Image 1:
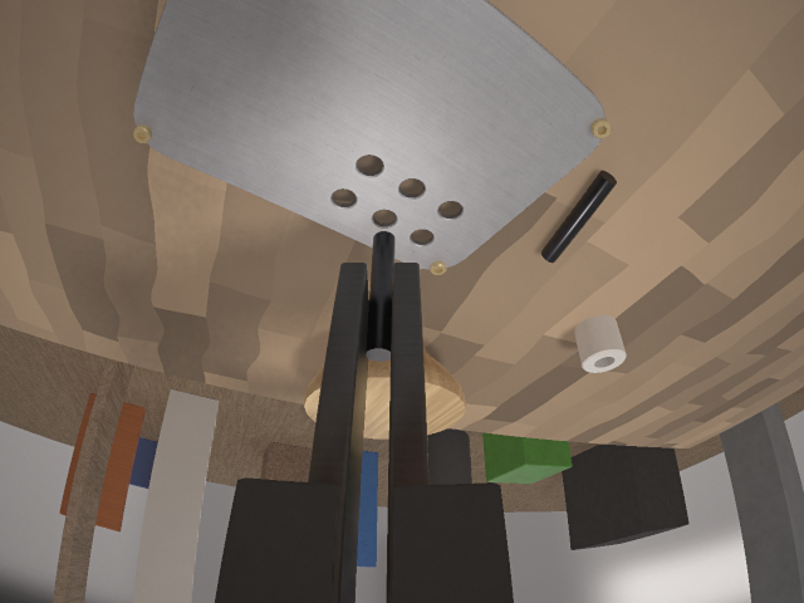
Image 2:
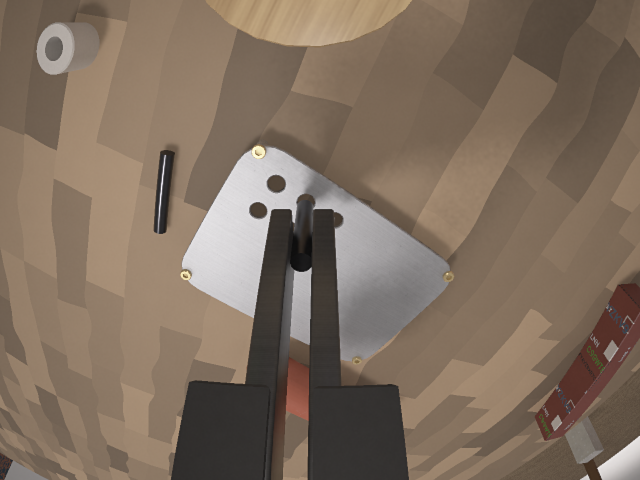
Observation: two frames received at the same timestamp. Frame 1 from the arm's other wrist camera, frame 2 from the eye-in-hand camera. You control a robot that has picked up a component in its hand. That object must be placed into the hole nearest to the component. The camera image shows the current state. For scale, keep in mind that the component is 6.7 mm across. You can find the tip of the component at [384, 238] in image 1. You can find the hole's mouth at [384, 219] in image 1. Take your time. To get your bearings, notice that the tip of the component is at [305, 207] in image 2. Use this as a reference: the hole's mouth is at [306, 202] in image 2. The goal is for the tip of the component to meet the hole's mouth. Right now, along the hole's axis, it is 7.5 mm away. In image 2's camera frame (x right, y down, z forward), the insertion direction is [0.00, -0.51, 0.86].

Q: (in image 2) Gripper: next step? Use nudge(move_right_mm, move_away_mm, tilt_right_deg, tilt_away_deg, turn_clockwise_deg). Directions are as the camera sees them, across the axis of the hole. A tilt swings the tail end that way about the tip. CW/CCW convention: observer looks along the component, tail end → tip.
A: nudge(0.2, 1.2, 0, 1, 0)
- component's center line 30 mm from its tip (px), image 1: [380, 322]
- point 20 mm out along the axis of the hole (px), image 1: [382, 267]
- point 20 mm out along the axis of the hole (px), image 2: [304, 225]
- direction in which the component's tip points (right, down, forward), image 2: [-0.01, -0.49, 0.87]
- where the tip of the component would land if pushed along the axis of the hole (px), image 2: [305, 199]
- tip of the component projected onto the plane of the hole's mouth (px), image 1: [384, 222]
